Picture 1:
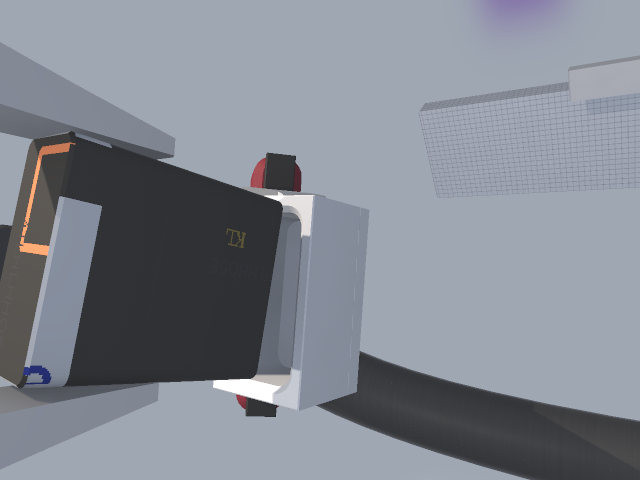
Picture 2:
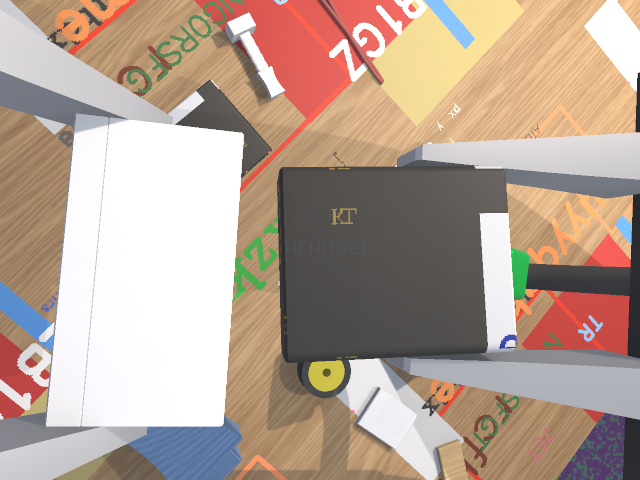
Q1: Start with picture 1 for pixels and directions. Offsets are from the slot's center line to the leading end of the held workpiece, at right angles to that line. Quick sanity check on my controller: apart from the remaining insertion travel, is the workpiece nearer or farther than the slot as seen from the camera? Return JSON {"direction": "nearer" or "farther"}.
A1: {"direction": "nearer"}
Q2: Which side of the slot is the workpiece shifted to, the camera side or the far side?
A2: The camera side, 6 mm.
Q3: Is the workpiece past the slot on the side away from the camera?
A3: No
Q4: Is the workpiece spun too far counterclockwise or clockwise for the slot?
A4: Clockwise
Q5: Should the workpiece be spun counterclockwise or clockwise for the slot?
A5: Counterclockwise
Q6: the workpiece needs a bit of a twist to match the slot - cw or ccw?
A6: ccw
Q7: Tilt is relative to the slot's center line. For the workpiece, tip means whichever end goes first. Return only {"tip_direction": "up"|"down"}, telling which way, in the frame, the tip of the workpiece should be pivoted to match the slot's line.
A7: {"tip_direction": "up"}
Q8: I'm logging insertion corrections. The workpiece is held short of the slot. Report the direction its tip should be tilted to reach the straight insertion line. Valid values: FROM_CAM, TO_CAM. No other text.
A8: FROM_CAM
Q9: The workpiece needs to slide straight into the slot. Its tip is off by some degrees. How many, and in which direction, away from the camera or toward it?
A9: 5 degrees, toward the camera.
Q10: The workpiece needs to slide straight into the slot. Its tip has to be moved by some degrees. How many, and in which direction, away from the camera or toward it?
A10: 5 degrees, away from the camera.
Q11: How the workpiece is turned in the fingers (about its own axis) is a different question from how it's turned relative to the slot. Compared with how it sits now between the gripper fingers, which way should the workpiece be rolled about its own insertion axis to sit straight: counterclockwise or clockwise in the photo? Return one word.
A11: counterclockwise
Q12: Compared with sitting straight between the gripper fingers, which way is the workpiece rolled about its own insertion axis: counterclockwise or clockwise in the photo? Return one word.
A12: clockwise
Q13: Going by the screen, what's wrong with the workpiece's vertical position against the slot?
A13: It's high
